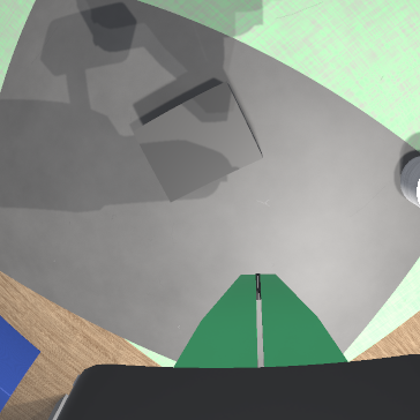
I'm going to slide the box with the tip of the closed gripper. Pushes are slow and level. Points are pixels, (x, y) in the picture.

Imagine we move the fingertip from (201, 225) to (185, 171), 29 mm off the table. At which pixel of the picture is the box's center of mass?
(199, 141)

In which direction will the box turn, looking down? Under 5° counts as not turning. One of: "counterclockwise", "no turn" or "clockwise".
clockwise
